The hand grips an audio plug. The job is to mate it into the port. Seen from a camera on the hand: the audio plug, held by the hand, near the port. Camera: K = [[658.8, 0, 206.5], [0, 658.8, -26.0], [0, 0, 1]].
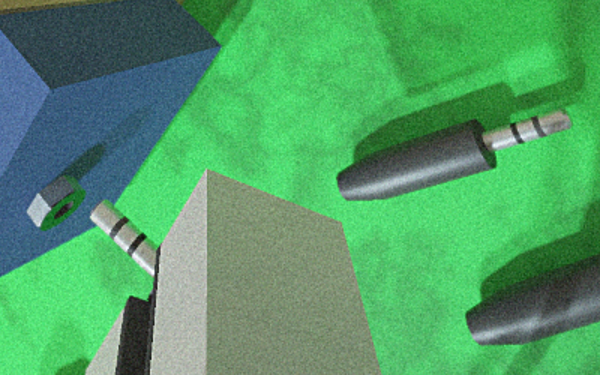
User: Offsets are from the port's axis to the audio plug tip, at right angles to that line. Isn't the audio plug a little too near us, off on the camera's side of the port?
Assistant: Yes
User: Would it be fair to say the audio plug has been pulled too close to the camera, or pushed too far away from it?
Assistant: pulled
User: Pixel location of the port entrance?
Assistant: [63, 210]
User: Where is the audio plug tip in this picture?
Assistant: [96, 206]
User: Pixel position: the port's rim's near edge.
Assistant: [60, 207]
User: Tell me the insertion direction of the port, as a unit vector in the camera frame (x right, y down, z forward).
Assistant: [-0.67, -0.62, 0.41]
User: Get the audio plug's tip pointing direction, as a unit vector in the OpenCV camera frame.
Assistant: [-0.77, -0.54, 0.35]
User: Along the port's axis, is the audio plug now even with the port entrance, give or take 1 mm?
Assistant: no
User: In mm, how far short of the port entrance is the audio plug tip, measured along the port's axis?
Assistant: 11.0 mm
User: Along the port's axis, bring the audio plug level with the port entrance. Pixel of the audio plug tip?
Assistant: [53, 152]
